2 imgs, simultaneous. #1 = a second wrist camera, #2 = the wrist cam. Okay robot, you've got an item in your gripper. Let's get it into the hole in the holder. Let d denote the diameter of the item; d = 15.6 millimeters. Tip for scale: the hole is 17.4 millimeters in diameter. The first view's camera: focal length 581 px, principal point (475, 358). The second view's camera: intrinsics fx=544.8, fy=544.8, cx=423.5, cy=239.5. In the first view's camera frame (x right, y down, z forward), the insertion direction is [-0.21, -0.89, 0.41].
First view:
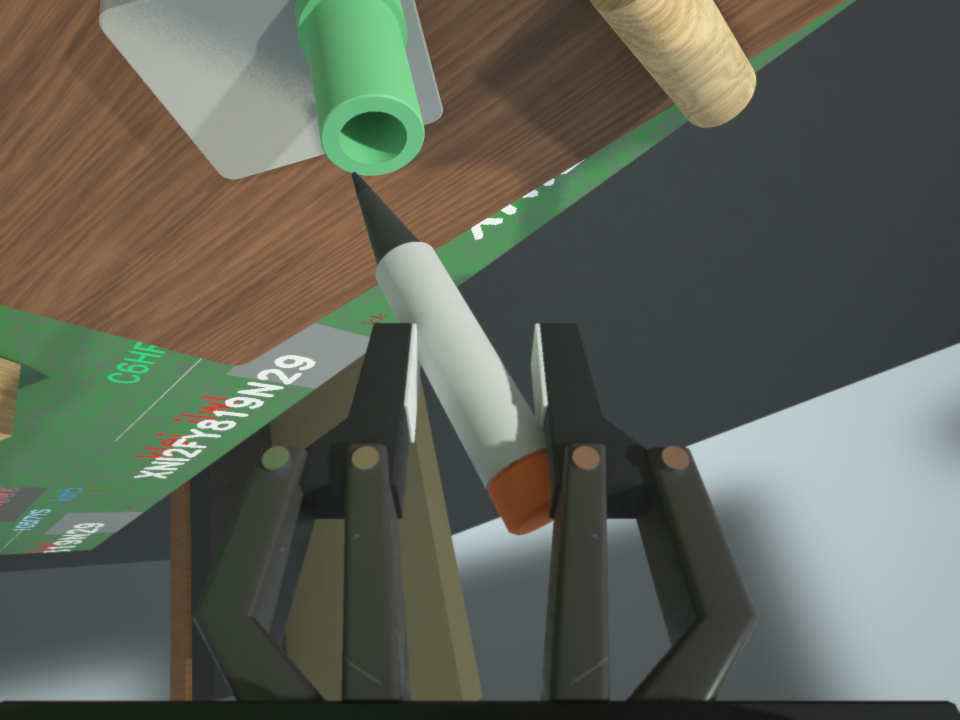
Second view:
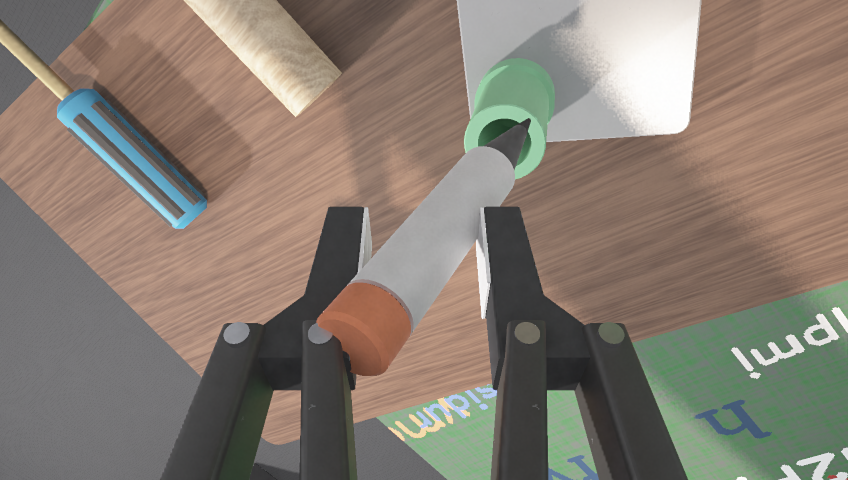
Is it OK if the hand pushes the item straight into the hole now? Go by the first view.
Not yet. Tilt the item's back end 14 degrees left and 6 degrees to the far side, pivoting on its leading end. Shift the item 6.7 mm right and 9.5 mm to the near side. Then guide it straight in.
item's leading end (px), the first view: (354, 174)
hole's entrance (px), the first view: (373, 139)
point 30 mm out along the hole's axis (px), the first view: (391, 232)
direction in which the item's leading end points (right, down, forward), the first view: [-0.45, -0.77, 0.45]
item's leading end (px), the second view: (528, 120)
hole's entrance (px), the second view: (504, 144)
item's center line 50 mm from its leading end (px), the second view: (465, 200)
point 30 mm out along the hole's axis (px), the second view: (494, 184)
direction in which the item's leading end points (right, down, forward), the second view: [0.45, -0.55, 0.70]
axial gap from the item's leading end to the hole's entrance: 1.8 mm
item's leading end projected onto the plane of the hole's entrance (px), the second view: (529, 118)
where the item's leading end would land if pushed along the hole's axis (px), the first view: (353, 169)
